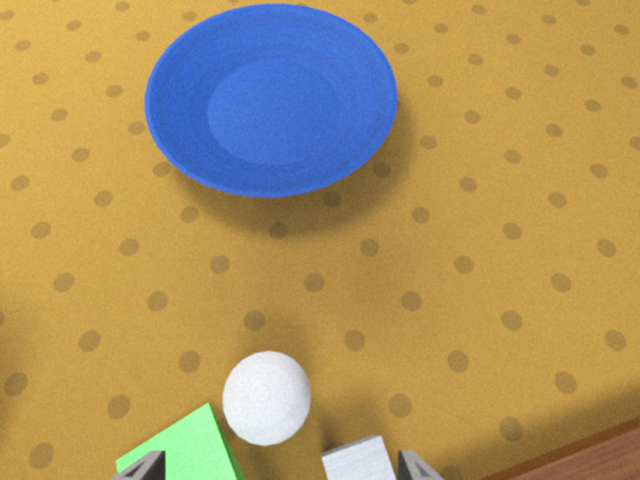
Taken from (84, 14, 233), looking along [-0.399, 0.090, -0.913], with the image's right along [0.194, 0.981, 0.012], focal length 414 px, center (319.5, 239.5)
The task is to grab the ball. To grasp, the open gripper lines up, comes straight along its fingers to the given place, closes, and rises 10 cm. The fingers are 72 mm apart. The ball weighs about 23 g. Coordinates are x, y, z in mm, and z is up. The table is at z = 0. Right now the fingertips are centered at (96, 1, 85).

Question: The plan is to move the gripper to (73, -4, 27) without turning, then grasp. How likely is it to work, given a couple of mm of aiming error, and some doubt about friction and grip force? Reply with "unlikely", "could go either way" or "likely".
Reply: could go either way
